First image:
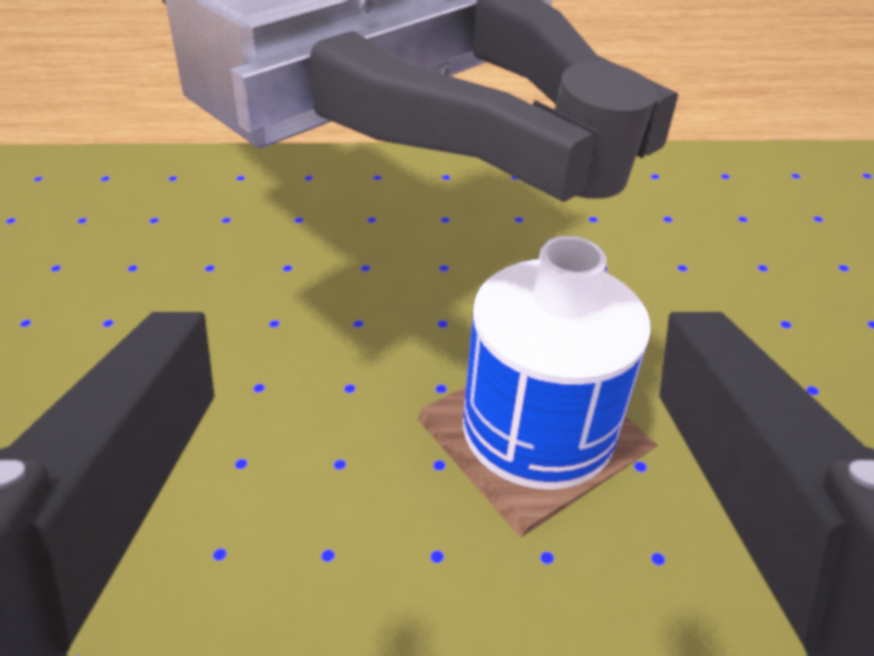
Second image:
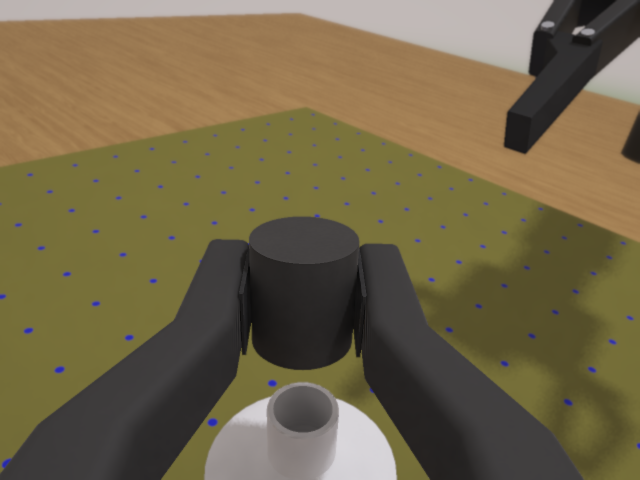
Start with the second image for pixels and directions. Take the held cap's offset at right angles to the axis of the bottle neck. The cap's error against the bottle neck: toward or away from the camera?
Toward
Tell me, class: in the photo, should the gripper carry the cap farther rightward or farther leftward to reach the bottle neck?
It should carry it farther rightward.
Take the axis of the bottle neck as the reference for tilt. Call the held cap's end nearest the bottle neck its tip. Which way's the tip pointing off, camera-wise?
Toward the camera.
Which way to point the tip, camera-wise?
Away from the camera.
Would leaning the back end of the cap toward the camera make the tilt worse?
No
